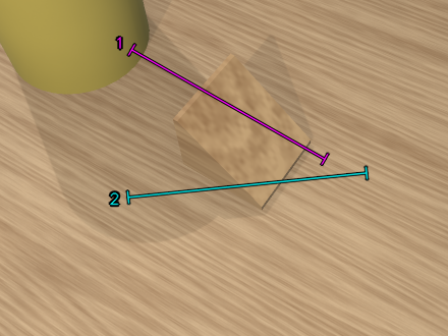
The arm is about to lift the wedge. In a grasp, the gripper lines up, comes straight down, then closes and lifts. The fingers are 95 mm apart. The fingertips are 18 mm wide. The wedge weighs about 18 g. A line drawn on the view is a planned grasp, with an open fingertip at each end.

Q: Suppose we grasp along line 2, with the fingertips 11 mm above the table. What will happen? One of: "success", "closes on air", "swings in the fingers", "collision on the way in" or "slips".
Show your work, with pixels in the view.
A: Open fingertips: (128, 197) and (366, 173)
Way in: clear.
The fingers overlap it by 9 mm from their tips.
They meet a corner or a slope.
That's too steep for friction to hold.
Answer: slips
